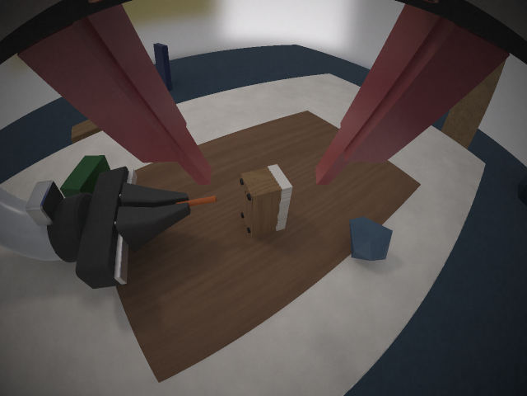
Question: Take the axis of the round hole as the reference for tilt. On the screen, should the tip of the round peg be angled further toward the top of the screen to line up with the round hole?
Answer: Yes

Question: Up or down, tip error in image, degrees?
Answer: Down 4°

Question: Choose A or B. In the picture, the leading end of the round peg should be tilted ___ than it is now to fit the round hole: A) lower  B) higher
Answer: B

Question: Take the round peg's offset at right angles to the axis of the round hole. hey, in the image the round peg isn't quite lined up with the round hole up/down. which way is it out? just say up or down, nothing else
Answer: up
